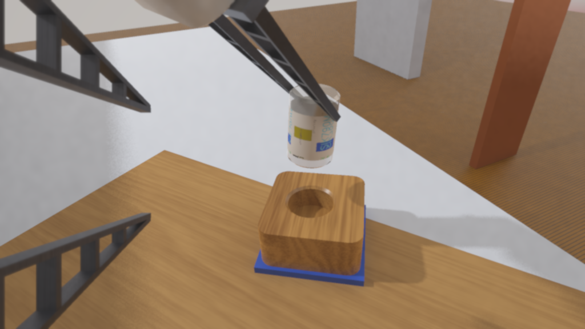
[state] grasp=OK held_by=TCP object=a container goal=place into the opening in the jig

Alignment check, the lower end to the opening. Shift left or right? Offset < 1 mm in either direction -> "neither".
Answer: neither
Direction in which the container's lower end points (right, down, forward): [-0.04, 0.84, 0.54]
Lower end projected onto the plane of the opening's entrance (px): (310, 194)
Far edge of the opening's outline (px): (310, 186)
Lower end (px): (309, 157)

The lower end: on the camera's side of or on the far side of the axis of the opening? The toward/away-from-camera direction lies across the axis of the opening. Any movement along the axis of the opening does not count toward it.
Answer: Far side

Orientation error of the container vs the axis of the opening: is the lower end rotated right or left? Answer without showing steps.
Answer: Left

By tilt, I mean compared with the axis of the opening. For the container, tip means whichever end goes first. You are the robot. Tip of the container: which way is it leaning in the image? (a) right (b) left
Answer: b
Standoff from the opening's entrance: 35.2 mm
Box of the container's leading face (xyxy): [289, 147, 329, 168]
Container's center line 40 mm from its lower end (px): (313, 108)
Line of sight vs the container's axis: 58 degrees
